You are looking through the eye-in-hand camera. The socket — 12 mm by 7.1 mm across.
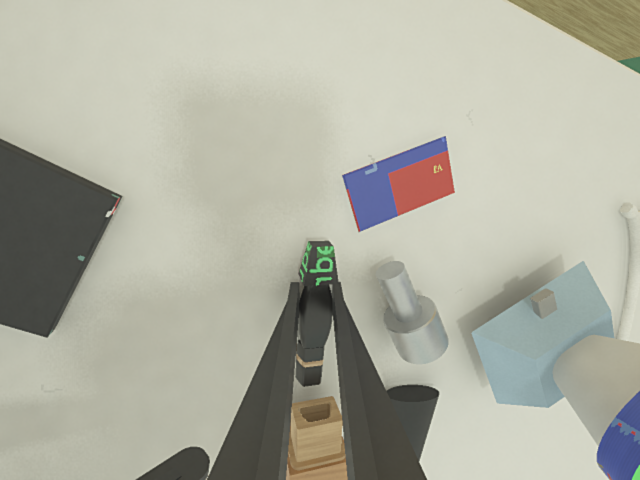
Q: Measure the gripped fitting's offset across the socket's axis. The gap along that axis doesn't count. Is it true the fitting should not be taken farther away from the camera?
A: Yes

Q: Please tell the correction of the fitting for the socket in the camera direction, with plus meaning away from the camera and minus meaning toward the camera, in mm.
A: -6.3 mm

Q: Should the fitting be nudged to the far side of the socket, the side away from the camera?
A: No

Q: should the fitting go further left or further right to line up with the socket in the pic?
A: further right

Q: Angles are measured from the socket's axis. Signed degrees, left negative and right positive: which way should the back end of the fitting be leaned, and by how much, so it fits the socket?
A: -2°

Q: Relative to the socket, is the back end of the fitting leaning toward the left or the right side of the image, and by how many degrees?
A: Toward the right side, 2 degrees

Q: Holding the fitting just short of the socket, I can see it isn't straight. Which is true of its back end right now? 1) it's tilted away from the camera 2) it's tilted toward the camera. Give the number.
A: 2

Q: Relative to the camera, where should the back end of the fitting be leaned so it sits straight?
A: Away from the camera
